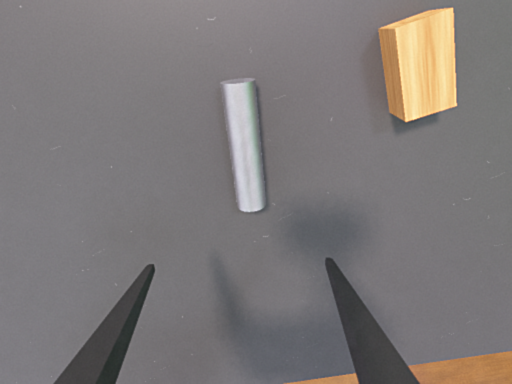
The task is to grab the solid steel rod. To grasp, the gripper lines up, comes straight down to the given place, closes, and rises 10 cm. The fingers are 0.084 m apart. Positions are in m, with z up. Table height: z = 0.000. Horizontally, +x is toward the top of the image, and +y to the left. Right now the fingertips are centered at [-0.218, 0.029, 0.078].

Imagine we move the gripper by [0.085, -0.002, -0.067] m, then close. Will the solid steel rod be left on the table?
Yes
